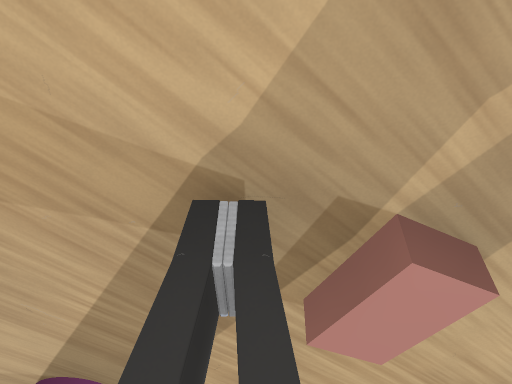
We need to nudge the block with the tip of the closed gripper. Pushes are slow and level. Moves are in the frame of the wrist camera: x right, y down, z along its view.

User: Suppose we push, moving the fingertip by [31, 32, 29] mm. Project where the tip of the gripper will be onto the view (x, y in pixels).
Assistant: [323, 311]

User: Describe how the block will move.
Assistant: It slides, and turns counterclockwise by about 30° (seen from above).
